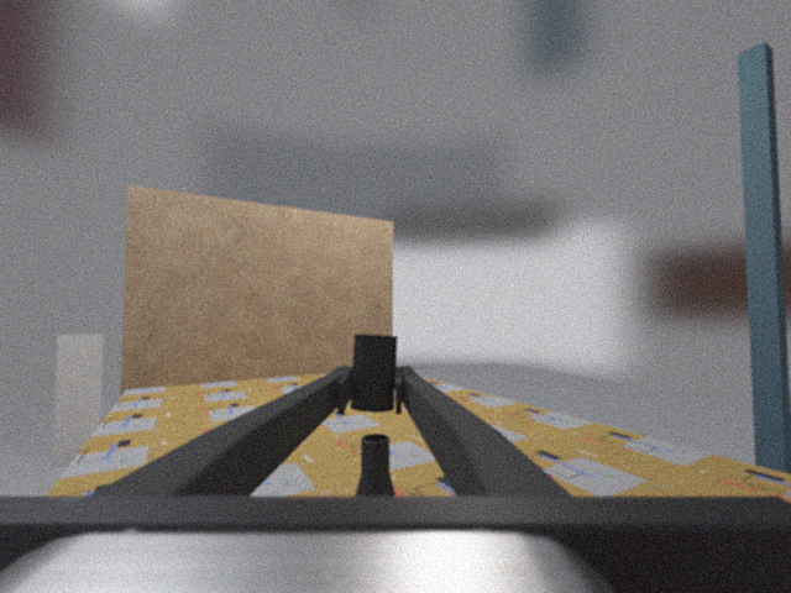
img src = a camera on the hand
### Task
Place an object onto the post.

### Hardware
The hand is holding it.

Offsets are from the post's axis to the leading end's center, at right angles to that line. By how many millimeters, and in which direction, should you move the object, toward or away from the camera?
8.0 mm away from the camera
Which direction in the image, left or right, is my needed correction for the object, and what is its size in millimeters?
Right, 1.4 mm
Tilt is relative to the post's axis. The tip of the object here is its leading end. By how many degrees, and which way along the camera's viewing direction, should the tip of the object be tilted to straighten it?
4° away from the camera
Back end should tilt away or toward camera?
toward
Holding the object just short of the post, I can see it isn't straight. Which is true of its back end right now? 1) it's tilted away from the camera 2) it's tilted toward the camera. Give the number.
1
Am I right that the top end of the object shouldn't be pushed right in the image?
Yes
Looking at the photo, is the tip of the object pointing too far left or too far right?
It's pointing too far left.
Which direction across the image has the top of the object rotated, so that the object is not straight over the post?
Right
